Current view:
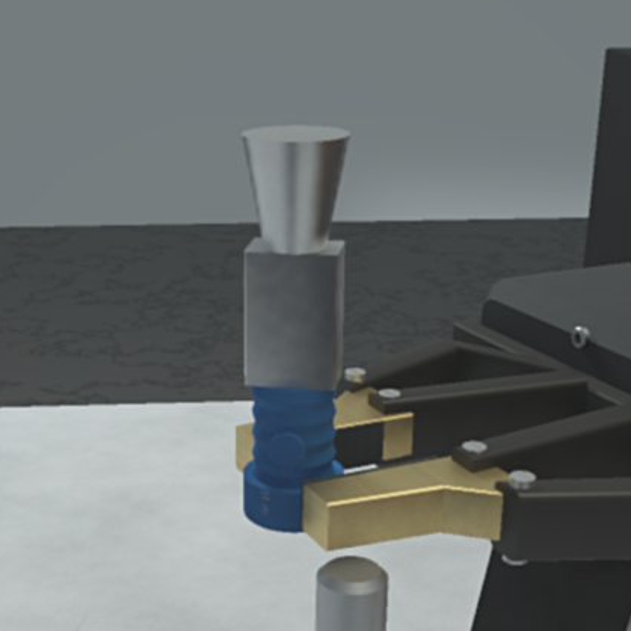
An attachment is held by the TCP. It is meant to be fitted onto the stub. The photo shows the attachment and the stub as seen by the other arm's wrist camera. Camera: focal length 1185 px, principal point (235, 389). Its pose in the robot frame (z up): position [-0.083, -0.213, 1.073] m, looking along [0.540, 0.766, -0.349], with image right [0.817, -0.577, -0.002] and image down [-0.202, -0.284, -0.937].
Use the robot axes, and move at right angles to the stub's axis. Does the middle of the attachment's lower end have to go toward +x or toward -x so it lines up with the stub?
-x

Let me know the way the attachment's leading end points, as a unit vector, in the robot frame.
[0.01, 0.00, -1.00]

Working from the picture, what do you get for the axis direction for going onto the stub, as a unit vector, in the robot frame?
[0.00, 0.00, -1.00]

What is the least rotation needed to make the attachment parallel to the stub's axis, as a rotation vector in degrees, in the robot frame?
[0, 1, 0]

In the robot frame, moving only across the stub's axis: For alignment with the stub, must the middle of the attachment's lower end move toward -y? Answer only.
Yes

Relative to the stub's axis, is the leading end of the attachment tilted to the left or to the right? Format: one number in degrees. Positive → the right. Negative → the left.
0.5

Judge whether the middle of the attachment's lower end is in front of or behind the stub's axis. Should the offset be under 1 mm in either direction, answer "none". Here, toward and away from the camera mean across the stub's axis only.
Behind

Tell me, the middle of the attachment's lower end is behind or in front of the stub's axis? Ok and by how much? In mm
21.0 mm behind

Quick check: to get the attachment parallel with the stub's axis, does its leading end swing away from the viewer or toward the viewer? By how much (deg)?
0.3° toward
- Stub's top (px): (352, 568)
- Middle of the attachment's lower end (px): (293, 510)
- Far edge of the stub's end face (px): (352, 555)
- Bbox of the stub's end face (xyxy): [324, 555, 380, 582]
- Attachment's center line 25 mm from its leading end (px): (294, 391)
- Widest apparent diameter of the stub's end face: 56 px
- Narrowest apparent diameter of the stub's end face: 27 px
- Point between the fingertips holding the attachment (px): (278, 484)
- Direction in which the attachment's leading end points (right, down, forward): [0.01, 0.94, 0.35]

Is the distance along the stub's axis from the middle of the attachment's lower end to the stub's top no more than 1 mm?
Yes
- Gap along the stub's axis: 0.8 mm
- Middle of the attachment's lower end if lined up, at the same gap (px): (352, 564)
